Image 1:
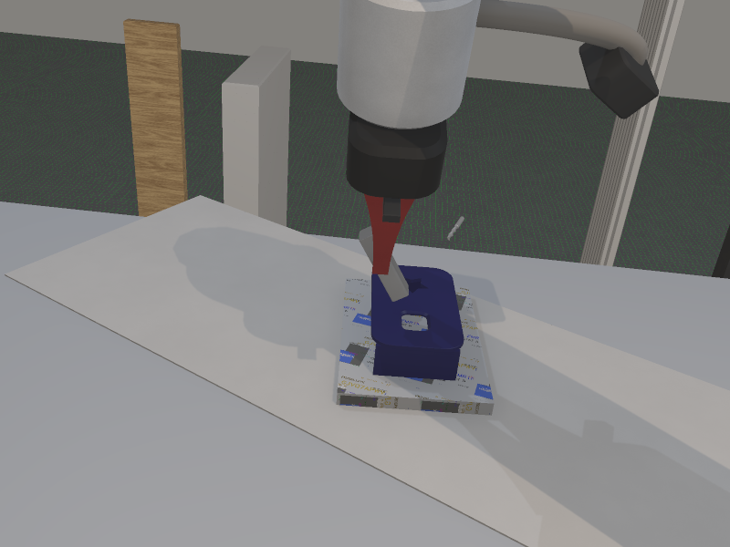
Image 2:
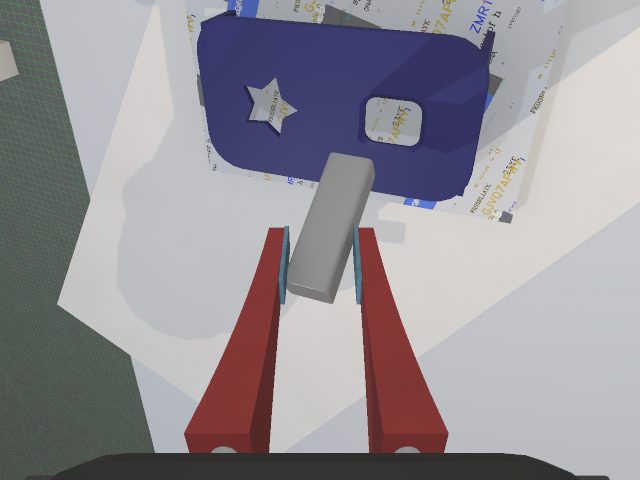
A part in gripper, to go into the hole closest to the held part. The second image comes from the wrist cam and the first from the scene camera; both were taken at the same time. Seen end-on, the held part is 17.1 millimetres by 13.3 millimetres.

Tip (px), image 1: (400, 293)
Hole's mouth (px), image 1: (414, 320)
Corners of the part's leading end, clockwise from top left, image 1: (391, 291), (408, 284), (409, 295), (392, 302)
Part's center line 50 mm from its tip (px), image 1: (369, 236)
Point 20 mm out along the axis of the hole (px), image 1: (417, 296)
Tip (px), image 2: (352, 164)
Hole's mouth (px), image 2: (391, 124)
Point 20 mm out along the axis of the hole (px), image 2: (378, 145)
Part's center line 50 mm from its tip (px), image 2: (311, 283)
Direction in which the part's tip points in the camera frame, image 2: [0.31, -0.89, 0.35]
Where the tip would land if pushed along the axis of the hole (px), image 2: (364, 148)
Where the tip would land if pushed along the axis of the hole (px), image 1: (398, 311)
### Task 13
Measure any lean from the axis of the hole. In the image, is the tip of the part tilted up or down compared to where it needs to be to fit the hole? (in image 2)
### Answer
up
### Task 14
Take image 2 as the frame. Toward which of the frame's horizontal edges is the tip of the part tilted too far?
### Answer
Toward the top edge
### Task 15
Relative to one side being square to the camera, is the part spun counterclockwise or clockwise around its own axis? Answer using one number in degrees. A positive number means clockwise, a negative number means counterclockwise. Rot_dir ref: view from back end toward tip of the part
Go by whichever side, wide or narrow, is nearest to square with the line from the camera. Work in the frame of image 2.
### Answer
-18
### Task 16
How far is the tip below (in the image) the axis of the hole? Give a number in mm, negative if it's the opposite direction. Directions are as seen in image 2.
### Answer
11.8
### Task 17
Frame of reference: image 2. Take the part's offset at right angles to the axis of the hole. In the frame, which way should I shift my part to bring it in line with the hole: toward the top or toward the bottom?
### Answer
top
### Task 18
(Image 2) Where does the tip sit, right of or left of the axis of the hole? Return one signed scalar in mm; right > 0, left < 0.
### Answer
-10.5
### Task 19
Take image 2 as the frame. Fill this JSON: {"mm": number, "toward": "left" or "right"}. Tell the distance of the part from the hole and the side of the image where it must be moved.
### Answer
{"mm": 10.5, "toward": "right"}
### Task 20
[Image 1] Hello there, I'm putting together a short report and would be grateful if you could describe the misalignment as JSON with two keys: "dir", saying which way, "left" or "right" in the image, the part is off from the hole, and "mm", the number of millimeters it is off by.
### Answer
{"dir": "left", "mm": 12.8}
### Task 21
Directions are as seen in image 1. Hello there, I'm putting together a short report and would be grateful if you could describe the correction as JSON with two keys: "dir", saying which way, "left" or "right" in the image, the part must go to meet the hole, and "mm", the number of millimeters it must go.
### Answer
{"dir": "right", "mm": 12.8}
